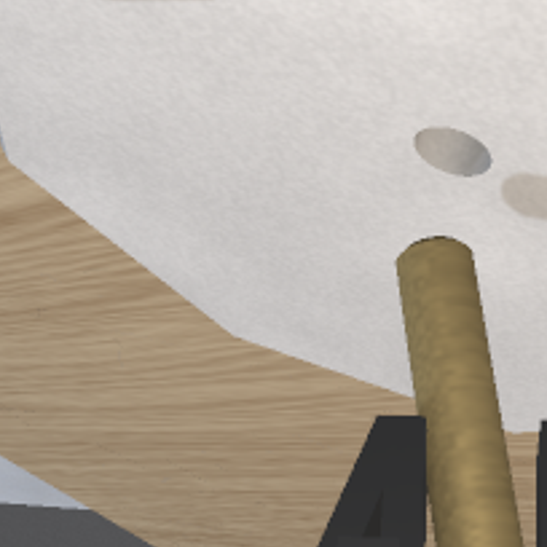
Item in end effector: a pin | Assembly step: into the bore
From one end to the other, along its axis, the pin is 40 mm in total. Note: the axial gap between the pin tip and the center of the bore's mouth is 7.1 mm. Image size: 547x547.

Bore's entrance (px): (452, 152)
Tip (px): (433, 251)
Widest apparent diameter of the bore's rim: 81 px
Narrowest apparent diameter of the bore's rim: 44 px
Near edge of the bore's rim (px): (460, 130)
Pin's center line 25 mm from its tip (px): (474, 512)
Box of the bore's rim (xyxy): [414, 126, 491, 176]
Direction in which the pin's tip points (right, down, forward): [-0.14, -0.87, 0.48]
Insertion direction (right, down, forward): [0.29, -0.83, 0.47]
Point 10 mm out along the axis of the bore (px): (419, 243)
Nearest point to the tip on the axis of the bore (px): (429, 216)
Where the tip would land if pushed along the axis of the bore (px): (455, 188)
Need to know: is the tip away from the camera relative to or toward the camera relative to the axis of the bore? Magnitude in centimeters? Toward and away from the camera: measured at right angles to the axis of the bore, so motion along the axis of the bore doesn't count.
Away, 0.58 cm
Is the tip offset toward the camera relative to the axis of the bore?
No
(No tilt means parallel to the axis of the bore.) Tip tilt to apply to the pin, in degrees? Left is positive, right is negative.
-24.5°
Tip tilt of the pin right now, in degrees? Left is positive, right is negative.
+24.5°
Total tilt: 24.9°
